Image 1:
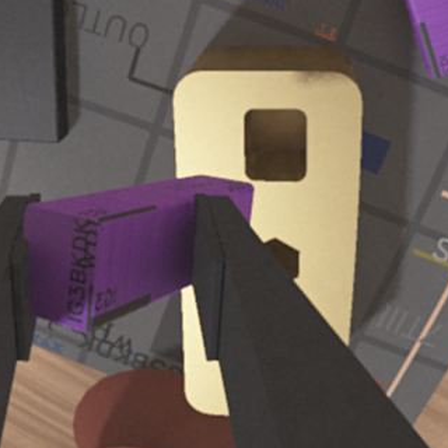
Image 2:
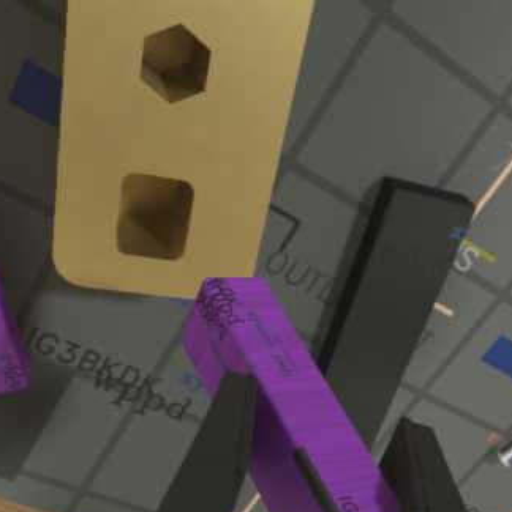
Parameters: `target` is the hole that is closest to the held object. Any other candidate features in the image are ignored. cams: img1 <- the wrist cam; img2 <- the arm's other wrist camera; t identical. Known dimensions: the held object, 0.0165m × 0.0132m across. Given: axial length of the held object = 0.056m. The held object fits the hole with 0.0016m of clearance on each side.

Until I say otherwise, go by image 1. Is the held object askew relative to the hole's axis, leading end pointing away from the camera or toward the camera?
away

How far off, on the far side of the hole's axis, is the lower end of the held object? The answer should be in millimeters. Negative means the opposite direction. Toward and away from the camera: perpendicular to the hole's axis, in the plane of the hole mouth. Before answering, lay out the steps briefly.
Image 1: leading end at (221, 217), hole at (275, 145)
Image 2: leading end at (221, 309), hole at (154, 218)
Let g be the gap along the axis, d the offset away from image 1's camera, and s the offset to the right in image 1
s ≈ -8.5 mm
In image 1 it looks 16.1 mm out along the axis: 0.3 g + 0.95 d + 0.07 s = 16.1
In image 2 it looks 18.4 mm out along the axis: 0.38 g - 0.8 d - 0.47 s = 18.4
Solving: g = 45.0 mm, d = 3.4 mm
Answer: 3.4

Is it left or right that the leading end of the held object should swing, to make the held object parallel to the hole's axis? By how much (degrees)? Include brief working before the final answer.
Leading end at (221, 217)
50 mm back along its center line: (80, 260)
If it were straight, that would be at (180, 351)
The difference has a component of 118.4 px left
At about 6.84 px/mm, that's 118.4 / 6.84 = 17.3 mm
Its back end leans asin(17.3 / 50) = 20° that way, so its leading end points right
Answer: left, 20 deg

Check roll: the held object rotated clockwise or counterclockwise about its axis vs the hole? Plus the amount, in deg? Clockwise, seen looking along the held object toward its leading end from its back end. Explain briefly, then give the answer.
Across its leading end, its midline runs from (216, 257) to (225, 177)
Matched to the hole, that would run from (219, 257) to (223, 177)
So it's rolled about 4° clockwise
Answer: clockwise, 4 deg
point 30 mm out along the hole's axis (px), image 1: (269, 186)
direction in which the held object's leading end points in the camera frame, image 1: [0.53, -0.14, 0.84]
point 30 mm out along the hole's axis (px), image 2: (166, 276)
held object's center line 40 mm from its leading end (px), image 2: (312, 473)
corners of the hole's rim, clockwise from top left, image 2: (122, 170), (196, 182), (183, 262), (113, 253)
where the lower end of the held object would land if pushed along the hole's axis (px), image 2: (194, 217)
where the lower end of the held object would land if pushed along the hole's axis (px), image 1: (240, 150)
